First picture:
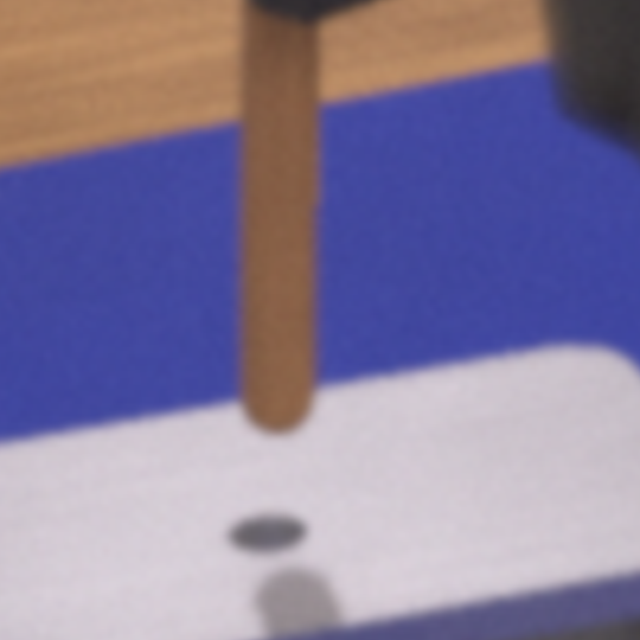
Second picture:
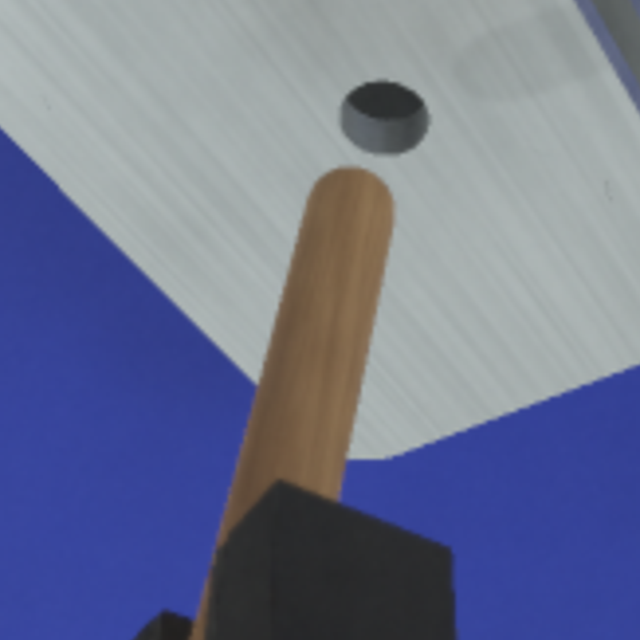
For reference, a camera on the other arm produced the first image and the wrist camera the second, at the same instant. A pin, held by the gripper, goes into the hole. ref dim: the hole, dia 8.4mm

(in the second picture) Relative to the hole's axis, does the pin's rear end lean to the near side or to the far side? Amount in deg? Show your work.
Tip at [356, 185]
30 mm back along its center line: [300, 429]
If it were straight, that would be at [337, 447]
The difference has a component of 13.0 px to the near side
At about 8.75 px/mm, that's 13.0 / 8.75 = 1.5 mm
Its rear end leans asin(1.5 / 30) = 3° that way, so its tip points to the far side
So: Near side, 3°
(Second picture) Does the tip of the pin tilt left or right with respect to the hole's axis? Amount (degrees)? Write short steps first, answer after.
Tip at [356, 185]
30 mm back along its center line: [300, 429]
If it were straight, that would be at [337, 447]
The difference has a component of 38.3 px left
At about 13.47 px/mm, that's 38.3 / 13.47 = 2.8 mm
Its rear end leans asin(2.8 / 30) = 5° that way, so its tip points right
So: Right, 5°
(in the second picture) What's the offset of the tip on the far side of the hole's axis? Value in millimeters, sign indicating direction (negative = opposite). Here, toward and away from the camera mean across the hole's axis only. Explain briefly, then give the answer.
The second picture: tip at [356, 185], hole at [384, 119]
The first picture: tip at [277, 432], hole at [267, 533]
Let g be the gap along the axis, d the offset away from the second picture's camera, and s the offset to the right in the second picture
s ≈ -2.1 mm
In the second picture it looks 5.7 mm out along the axis: 0.61 g + 0.79 d + 0.01 s = 5.7
In the first picture it looks 10.2 mm out along the axis: 0.88 g + 0.19 d - 0.43 s = 10.2
Solving: g = 10.8 mm, d = -1.1 mm
So: -1.1
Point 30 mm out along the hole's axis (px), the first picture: [245, 266]
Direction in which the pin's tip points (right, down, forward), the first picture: [0.02, 0.91, 0.40]
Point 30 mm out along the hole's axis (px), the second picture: [370, 354]
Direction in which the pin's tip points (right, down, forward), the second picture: [0.09, -0.76, 0.65]
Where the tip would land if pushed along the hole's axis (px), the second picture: [362, 107]
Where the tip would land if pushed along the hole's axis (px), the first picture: [284, 525]
